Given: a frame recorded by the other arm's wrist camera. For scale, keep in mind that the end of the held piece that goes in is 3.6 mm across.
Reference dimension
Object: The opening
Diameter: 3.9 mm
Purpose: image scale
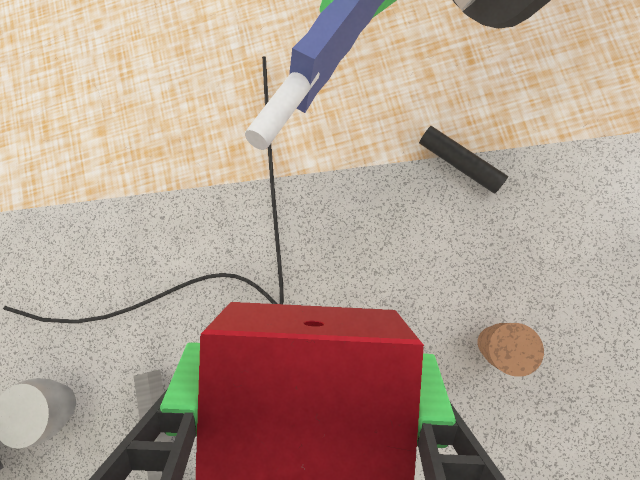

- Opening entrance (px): (313, 323)
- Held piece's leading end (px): (256, 140)
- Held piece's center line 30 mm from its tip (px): (349, 16)
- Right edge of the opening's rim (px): (323, 323)
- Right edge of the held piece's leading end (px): (267, 145)
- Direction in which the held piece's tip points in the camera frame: [-0.45, 0.78, -0.43]
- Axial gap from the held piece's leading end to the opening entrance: 30.5 mm
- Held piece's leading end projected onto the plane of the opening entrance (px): (246, 362)

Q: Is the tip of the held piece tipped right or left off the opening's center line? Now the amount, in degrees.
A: Left, 26.0 degrees

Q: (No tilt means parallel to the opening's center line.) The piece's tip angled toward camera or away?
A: toward

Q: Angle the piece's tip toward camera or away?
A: away

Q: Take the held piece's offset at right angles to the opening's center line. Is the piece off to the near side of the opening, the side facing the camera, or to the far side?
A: near

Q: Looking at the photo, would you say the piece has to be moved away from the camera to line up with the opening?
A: Yes
